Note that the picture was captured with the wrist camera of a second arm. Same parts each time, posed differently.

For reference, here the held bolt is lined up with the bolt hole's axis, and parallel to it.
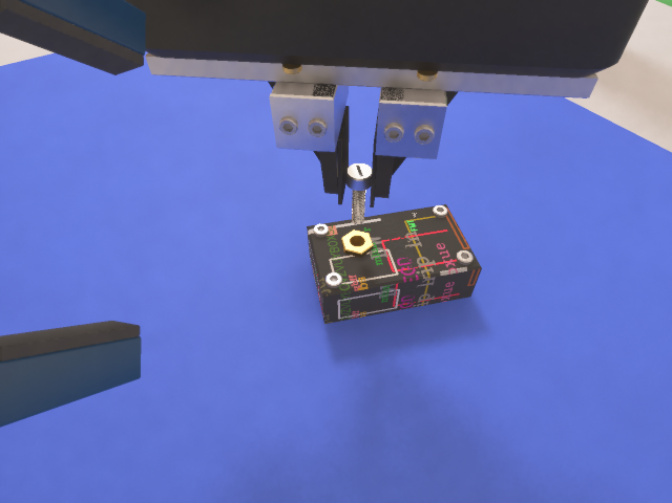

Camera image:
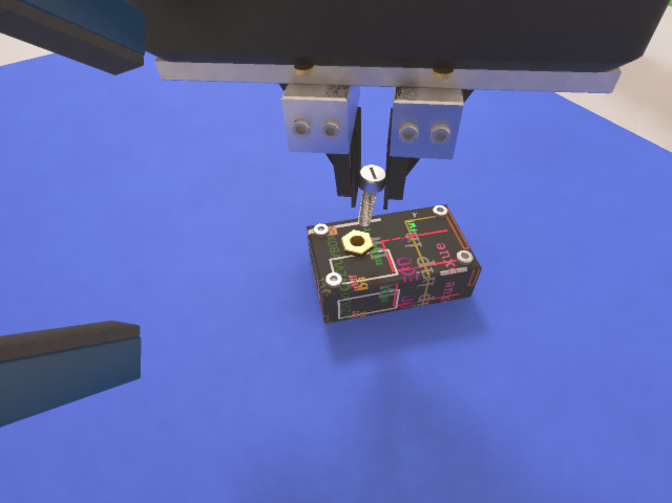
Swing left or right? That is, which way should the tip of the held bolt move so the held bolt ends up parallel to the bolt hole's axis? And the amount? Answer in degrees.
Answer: 5° right
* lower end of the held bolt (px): x=364, y=222
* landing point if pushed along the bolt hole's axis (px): x=363, y=245

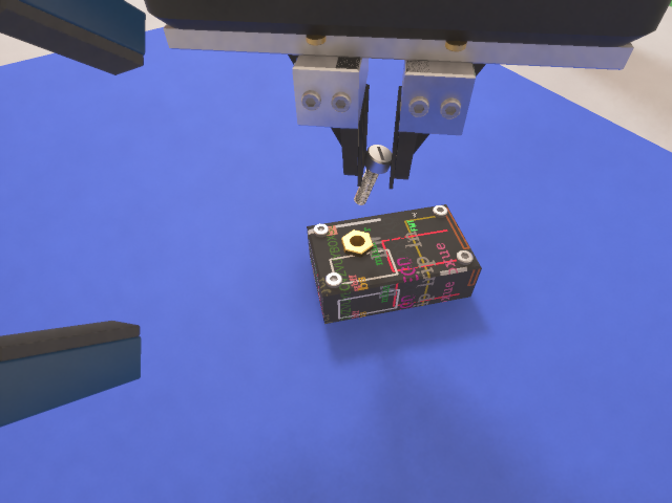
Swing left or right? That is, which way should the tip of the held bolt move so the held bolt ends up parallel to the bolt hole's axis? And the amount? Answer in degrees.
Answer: 16° right
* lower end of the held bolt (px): x=359, y=200
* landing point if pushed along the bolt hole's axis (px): x=358, y=234

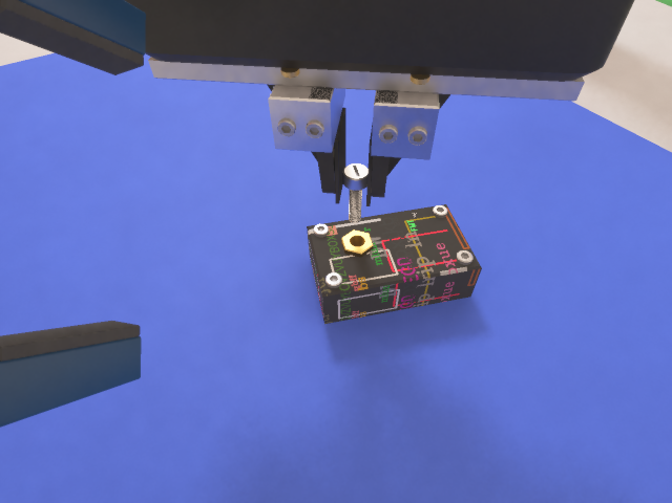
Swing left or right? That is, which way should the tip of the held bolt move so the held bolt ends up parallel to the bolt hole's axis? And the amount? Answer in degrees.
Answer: 0°
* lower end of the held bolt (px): x=354, y=219
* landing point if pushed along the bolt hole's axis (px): x=354, y=235
